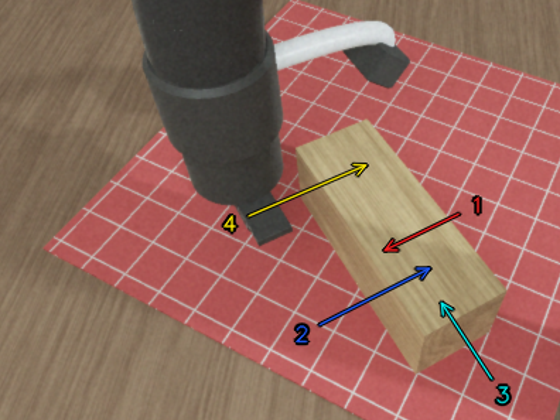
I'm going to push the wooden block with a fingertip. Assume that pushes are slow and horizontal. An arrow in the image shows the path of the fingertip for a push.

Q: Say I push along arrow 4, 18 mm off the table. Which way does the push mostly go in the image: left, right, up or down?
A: right

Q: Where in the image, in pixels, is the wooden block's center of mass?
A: [389, 238]

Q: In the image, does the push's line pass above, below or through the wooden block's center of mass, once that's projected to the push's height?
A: Above it

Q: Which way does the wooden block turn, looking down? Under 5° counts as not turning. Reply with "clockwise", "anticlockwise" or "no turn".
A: clockwise
